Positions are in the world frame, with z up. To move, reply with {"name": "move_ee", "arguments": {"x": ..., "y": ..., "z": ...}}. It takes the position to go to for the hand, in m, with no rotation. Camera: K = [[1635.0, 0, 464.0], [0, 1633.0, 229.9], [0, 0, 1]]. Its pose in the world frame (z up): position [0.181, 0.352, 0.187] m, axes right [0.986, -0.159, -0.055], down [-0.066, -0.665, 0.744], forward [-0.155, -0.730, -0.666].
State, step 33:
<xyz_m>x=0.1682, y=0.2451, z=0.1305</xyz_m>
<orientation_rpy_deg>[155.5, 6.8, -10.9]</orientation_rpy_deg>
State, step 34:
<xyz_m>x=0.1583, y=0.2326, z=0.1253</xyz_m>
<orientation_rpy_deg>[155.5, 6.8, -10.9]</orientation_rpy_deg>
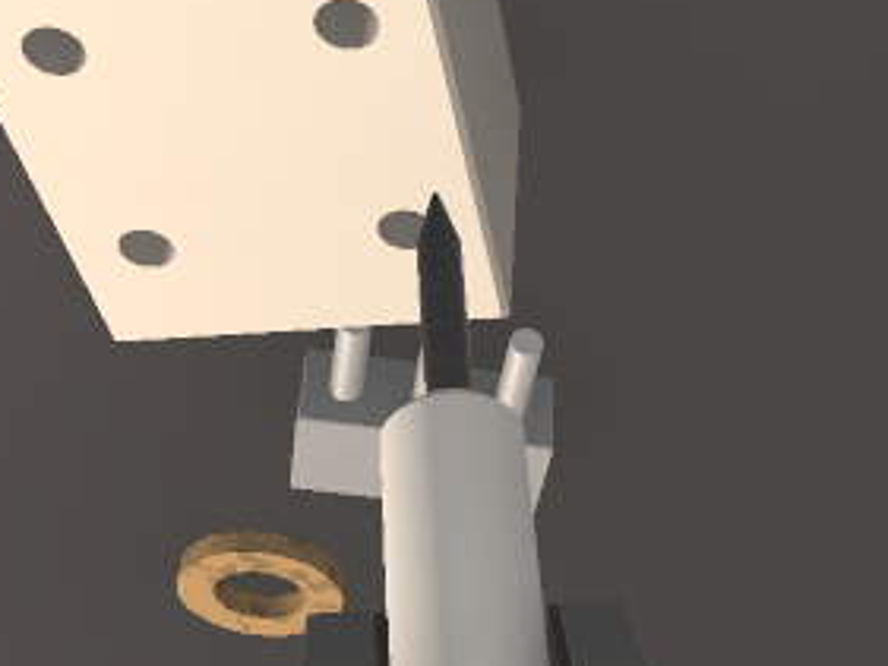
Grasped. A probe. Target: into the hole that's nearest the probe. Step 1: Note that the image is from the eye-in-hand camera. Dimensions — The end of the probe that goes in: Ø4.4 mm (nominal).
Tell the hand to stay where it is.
{"name": "move_ee", "arguments": {"x": 0.1583, "y": 0.2326, "z": 0.1253}}
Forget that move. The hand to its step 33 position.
{"name": "move_ee", "arguments": {"x": 0.1682, "y": 0.2451, "z": 0.1305}}
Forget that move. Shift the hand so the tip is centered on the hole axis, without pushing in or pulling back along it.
{"name": "move_ee", "arguments": {"x": 0.1540, "y": 0.2263, "z": 0.1253}}
